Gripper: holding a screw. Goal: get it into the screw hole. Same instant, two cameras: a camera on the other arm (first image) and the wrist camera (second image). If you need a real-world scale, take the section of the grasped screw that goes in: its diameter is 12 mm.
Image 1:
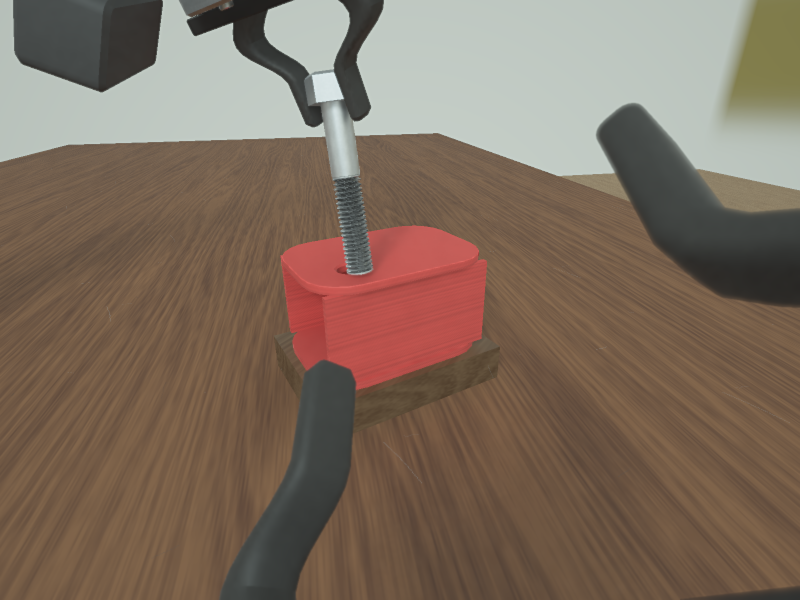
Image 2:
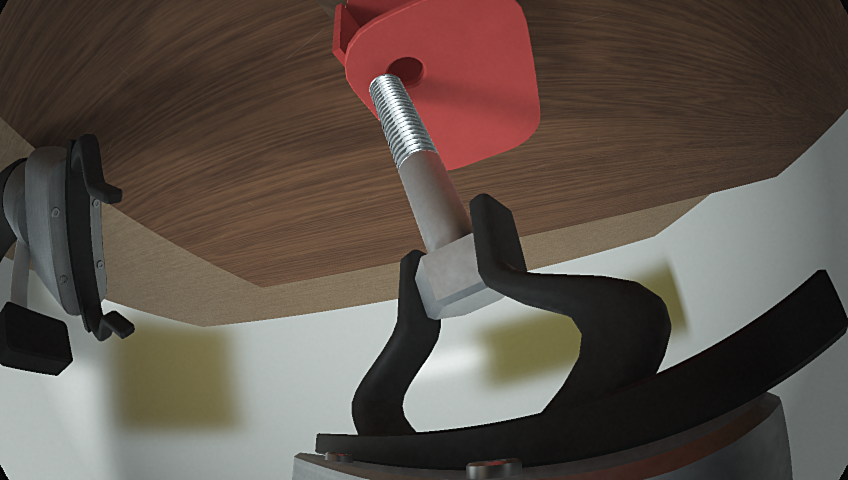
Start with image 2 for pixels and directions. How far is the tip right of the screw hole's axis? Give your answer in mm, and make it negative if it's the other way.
-8.1
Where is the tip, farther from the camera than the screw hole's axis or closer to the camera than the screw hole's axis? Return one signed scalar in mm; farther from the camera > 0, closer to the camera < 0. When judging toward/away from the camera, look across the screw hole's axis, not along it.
+3.1
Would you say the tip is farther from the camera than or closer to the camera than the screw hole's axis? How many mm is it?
farther, 3.1 mm
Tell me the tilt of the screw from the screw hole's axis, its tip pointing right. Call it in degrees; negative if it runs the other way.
-8
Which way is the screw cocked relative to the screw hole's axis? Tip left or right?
left
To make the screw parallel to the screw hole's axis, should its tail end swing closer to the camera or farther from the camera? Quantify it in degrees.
farther, 4°
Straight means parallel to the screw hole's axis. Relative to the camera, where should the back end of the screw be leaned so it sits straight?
Away from the camera
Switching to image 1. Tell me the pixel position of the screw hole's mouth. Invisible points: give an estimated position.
(350, 268)
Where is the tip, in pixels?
(360, 271)
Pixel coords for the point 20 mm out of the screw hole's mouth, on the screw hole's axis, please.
(348, 225)
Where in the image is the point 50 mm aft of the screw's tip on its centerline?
(342, 152)
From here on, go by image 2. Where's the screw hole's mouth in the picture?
(406, 73)
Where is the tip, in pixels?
(385, 87)
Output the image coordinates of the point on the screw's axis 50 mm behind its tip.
(431, 193)
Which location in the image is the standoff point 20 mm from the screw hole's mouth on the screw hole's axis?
(416, 110)
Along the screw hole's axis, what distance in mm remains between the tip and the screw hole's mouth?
1.2 mm
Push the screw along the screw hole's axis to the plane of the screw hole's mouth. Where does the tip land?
(384, 85)
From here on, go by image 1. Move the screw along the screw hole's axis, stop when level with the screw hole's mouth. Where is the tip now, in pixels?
(360, 274)
